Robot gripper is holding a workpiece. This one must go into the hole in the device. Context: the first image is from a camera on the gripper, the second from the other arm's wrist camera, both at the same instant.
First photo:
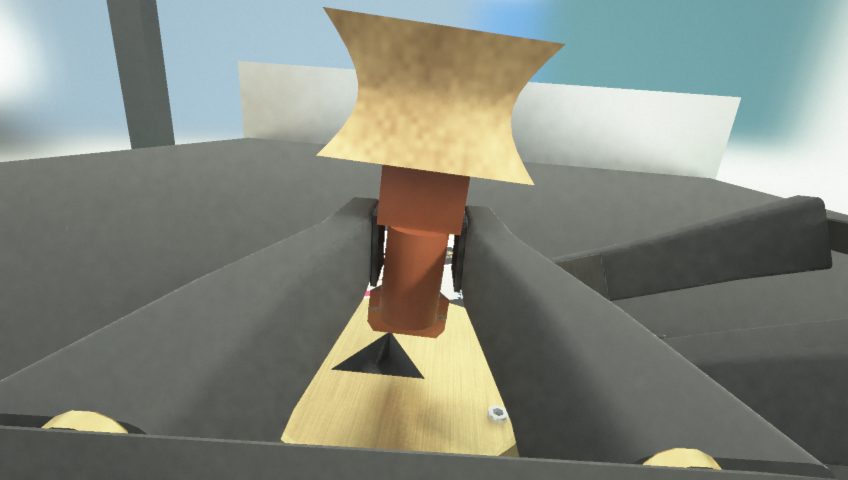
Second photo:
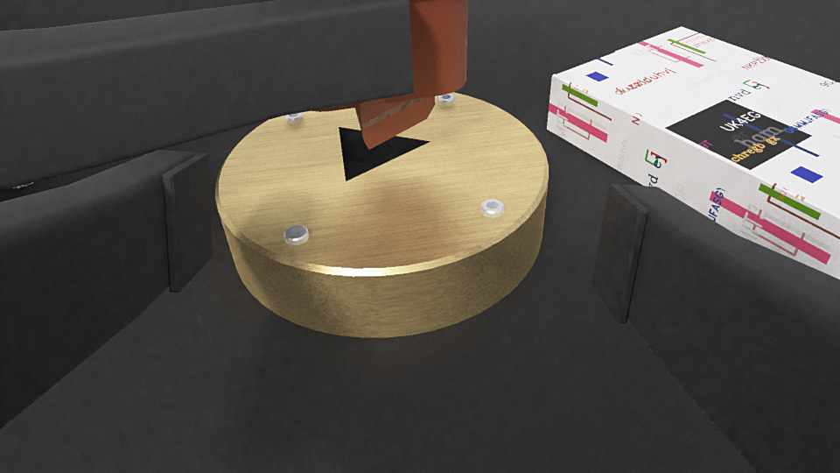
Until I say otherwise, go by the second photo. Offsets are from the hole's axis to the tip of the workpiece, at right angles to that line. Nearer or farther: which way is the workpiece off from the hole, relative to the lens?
Nearer
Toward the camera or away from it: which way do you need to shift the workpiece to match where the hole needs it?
Away
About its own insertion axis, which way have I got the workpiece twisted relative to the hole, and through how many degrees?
Counterclockwise, through 3 degrees.
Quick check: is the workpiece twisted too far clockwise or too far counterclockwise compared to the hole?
counterclockwise
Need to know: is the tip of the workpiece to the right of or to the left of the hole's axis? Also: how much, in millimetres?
right, 4.0 mm
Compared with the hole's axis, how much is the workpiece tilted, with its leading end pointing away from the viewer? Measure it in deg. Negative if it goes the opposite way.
3
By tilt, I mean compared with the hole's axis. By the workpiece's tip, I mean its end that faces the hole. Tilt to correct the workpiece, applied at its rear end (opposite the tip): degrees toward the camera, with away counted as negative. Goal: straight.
-3°
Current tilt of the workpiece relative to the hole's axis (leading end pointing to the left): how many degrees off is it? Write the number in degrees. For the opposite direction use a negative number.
0
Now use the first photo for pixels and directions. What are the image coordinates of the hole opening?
(382, 357)
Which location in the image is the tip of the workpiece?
(405, 325)
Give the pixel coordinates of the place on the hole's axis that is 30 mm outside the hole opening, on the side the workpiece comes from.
(385, 271)
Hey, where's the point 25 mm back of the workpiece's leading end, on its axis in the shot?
(415, 252)
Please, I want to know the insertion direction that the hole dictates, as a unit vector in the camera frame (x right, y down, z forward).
[-0.08, 0.94, 0.32]
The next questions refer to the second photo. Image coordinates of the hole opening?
(371, 148)
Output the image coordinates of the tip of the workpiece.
(384, 125)
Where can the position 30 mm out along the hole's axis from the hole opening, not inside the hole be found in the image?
(360, 43)
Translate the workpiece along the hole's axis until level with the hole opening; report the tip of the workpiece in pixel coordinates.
(387, 159)
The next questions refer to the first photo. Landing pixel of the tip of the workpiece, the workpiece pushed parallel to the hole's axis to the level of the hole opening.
(404, 353)
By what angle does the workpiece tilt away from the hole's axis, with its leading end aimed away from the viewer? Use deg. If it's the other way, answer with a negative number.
0
